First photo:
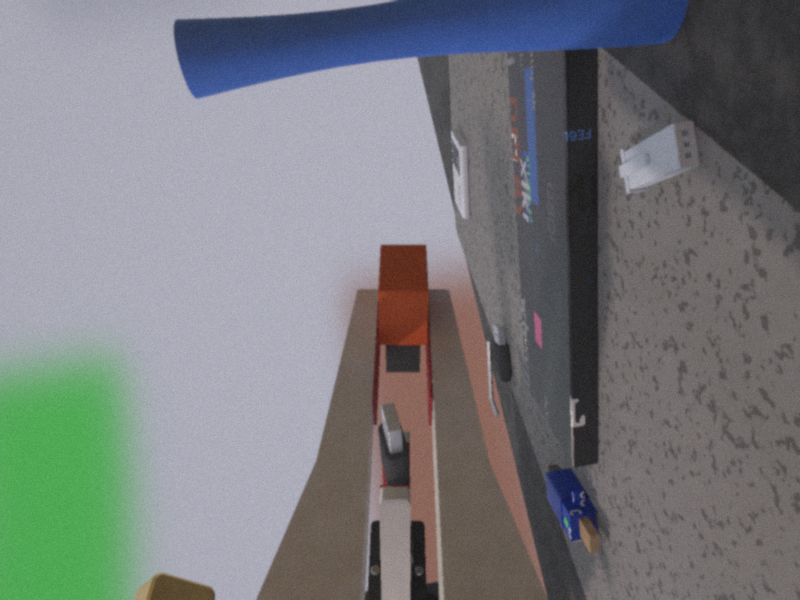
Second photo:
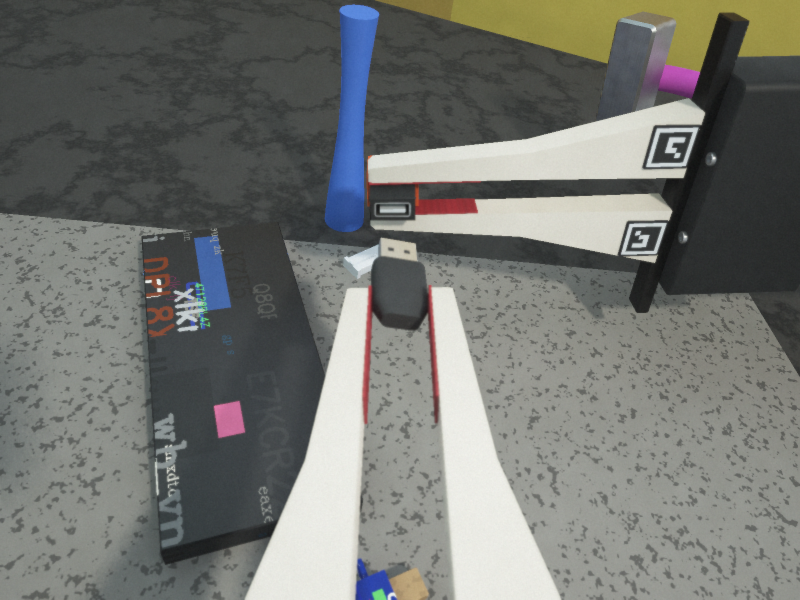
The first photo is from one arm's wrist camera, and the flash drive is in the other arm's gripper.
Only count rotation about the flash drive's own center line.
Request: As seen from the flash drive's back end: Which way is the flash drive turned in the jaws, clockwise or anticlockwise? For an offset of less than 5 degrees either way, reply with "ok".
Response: Clockwise
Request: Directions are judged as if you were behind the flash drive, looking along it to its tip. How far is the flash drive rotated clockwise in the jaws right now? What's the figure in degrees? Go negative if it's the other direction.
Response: 13.6
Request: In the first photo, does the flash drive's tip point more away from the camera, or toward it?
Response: Toward
